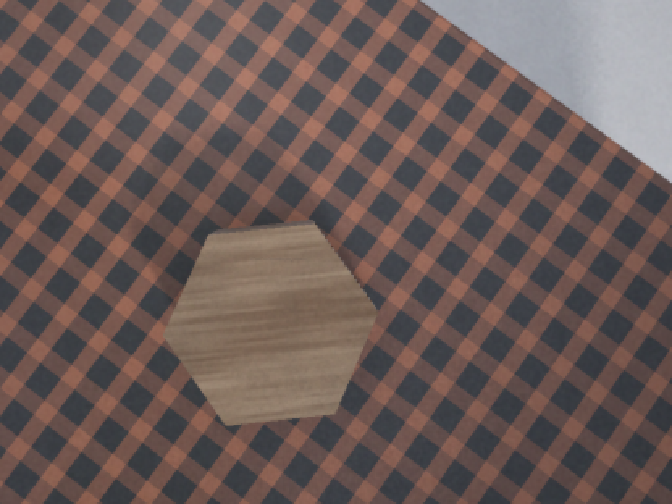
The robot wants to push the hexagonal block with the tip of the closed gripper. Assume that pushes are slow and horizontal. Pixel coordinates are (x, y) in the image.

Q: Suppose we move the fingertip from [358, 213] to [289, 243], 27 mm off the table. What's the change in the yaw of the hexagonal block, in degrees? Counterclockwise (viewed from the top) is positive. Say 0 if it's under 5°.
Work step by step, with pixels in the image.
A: In the image, it goes mostly left.
The center of mass is at [272, 315]. Projected to the push's height, it's at [271, 320].
The push's line passes above the center of mass.
Pushing left, above the center of mass, turns it counterclockwise.
Answer: 15
